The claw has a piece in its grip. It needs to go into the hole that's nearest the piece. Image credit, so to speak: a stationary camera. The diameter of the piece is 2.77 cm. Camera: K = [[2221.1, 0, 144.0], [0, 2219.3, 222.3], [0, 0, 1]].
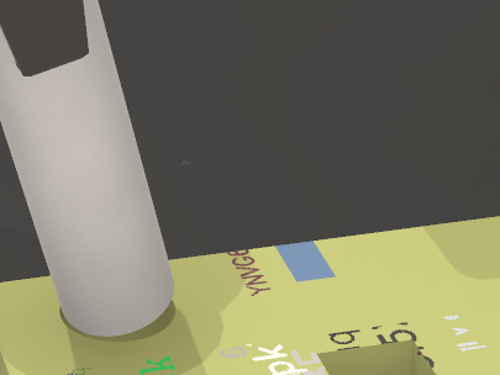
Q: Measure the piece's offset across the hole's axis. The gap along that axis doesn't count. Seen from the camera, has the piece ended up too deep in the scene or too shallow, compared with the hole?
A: Too shallow
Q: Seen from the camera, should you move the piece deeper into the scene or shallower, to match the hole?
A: Deeper
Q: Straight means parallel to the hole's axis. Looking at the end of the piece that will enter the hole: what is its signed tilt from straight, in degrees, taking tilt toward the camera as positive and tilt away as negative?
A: -13°
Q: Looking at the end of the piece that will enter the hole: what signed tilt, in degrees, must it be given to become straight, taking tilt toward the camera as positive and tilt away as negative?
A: 13°
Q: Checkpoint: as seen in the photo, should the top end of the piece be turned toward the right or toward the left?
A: right
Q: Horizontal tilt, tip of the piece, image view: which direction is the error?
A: Right
